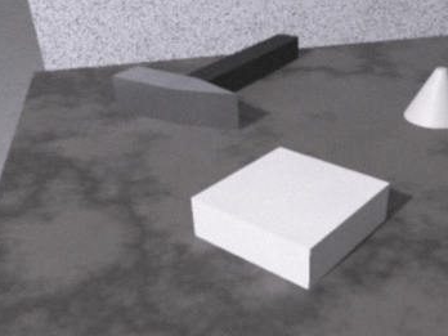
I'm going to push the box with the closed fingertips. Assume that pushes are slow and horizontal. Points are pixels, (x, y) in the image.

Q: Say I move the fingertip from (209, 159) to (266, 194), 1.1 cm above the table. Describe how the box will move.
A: It slides along with almost no turn.

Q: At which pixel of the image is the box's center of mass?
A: (292, 209)

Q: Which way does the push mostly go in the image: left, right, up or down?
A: right
